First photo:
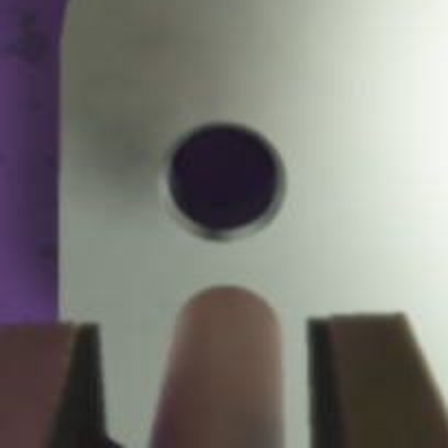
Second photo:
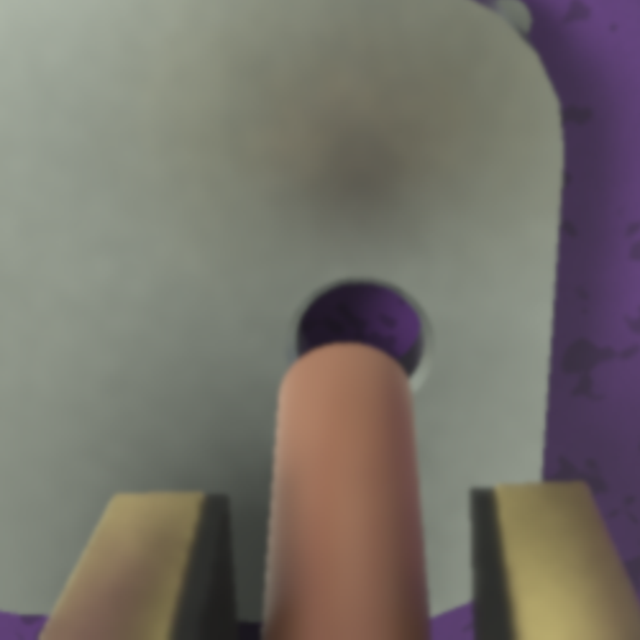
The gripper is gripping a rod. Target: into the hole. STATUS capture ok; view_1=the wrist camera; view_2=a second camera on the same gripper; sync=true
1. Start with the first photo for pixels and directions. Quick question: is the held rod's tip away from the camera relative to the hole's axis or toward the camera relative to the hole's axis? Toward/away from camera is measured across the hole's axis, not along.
Away
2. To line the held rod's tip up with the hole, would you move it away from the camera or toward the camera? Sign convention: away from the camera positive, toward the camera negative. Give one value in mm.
-6.6
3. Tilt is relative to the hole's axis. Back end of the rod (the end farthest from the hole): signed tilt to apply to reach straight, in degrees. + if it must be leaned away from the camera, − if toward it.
7°
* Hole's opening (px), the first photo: (222, 182)
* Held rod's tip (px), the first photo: (227, 339)
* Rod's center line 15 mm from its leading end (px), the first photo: (220, 412)
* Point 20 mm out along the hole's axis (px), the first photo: (218, 263)
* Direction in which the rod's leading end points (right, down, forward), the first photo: [0.05, -0.08, 1.00]
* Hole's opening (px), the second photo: (360, 346)
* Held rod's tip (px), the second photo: (346, 400)
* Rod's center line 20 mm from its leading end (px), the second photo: (346, 576)
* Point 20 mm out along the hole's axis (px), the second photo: (357, 453)
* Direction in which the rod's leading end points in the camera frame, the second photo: [-0.01, -0.37, 0.93]
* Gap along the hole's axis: 22.9 mm
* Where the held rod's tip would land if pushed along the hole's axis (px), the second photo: (350, 285)
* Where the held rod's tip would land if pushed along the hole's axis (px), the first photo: (230, 235)
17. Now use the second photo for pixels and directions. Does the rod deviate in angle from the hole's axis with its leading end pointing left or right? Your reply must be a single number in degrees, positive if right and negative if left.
-1
